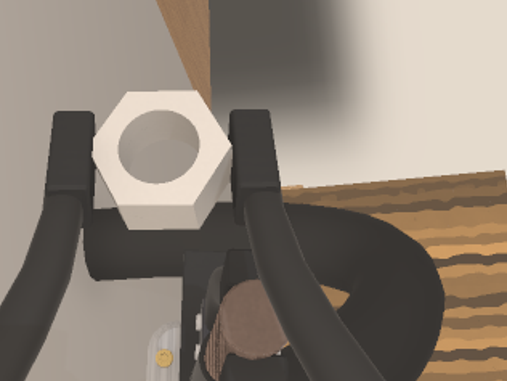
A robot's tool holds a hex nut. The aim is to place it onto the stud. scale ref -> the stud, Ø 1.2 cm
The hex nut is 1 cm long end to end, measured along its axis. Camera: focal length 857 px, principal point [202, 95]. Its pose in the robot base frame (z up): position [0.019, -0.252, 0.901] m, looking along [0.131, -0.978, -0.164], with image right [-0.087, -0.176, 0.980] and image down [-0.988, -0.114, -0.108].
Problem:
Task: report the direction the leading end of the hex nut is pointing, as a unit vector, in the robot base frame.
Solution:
[-0.39, -0.92, -0.11]
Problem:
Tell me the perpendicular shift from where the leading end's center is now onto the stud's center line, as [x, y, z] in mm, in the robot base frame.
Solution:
[-22.6, 3.5, 13.3]
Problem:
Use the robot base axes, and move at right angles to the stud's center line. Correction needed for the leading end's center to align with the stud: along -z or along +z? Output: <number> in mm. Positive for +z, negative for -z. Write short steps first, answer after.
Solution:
Move right ≈ 14.4 mm, along [-0.10, -0.22, 0.97]
Move down in the image ≈ 22.2 mm, along [-0.95, 0.30, -0.03]
z: 14.4 × 0.97 + 22.2 × -0.03 = 13.3 mm
Final answer: 13.3
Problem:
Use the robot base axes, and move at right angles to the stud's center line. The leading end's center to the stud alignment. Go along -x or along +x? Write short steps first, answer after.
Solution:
Move right ≈ 14.4 mm, along [-0.10, -0.22, 0.97]
Move down in the image ≈ 22.2 mm, along [-0.95, 0.30, -0.03]
x: 14.4 × -0.1 + 22.2 × -0.95 = -22.5 mm
Final answer: -x
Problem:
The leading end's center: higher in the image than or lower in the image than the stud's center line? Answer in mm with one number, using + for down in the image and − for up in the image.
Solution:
-22.2
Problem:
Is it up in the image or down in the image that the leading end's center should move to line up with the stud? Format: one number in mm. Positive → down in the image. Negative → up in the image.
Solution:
22.2
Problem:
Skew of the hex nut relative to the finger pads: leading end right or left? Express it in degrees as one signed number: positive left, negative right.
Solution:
-8
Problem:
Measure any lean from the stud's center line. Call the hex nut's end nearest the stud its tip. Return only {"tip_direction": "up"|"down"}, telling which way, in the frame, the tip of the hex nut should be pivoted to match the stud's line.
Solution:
{"tip_direction": "up"}
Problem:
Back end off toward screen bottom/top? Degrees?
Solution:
Toward screen top, 6°
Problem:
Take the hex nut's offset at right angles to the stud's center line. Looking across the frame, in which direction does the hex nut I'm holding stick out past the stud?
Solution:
To the left.
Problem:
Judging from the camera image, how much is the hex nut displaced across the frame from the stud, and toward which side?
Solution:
14.4 mm toward the left
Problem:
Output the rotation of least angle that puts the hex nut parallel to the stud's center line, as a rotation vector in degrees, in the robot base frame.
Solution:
[7, -4, 6]
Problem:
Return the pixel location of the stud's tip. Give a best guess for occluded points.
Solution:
[257, 316]
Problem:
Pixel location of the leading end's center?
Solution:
[166, 174]
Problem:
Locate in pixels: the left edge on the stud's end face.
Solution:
[220, 315]
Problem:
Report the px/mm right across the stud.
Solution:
6.5
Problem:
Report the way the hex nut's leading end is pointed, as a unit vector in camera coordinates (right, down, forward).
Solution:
[0.09, 0.50, 0.86]
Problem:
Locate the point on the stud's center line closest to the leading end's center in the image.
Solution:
[259, 314]
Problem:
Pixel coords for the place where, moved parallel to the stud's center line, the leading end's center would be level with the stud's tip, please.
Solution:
[166, 177]
